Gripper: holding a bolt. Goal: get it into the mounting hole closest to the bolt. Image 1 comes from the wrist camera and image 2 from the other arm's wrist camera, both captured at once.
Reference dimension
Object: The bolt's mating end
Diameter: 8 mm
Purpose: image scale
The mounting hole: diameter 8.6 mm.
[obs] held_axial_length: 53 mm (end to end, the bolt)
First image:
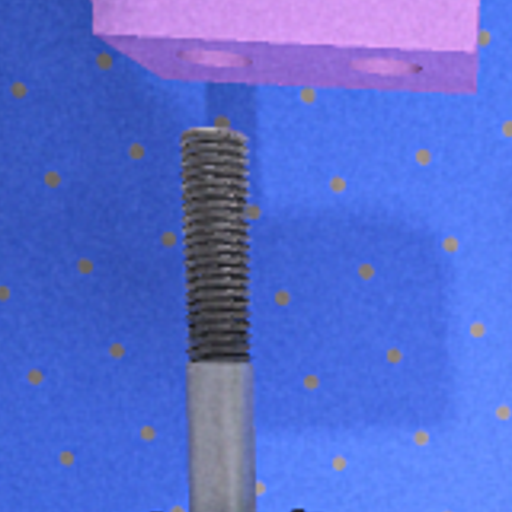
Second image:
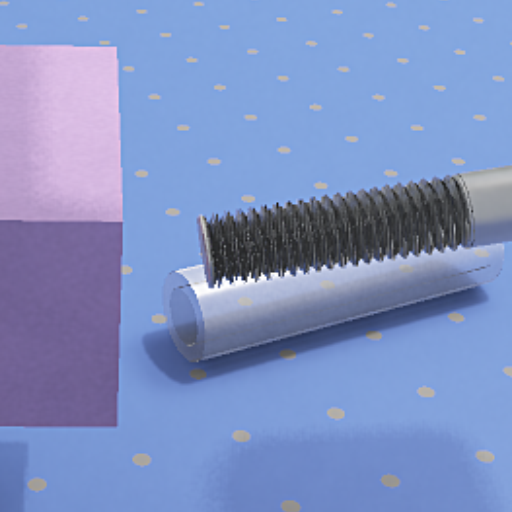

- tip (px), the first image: (214, 136)
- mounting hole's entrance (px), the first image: (215, 58)
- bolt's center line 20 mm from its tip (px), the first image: (218, 307)
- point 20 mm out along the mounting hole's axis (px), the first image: (214, 235)
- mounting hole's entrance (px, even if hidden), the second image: (118, 251)
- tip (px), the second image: (202, 252)
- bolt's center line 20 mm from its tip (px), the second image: (394, 221)
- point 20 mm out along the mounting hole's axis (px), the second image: (312, 253)
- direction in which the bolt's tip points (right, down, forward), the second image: [-0.99, 0.16, 0.00]
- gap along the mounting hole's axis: 8.6 mm
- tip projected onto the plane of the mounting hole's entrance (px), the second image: (118, 251)
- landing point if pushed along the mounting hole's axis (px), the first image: (214, 58)
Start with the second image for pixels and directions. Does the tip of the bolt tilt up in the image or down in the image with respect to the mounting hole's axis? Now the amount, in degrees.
10° down
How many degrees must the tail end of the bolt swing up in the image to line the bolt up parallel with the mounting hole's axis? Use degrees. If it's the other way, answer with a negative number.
-10
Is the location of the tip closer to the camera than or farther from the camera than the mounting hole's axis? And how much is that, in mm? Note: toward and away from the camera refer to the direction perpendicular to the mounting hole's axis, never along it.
0.0 mm
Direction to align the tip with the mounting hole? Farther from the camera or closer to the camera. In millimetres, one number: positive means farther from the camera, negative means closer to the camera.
0.0
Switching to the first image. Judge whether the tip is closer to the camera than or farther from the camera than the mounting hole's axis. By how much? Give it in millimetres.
0.0 mm
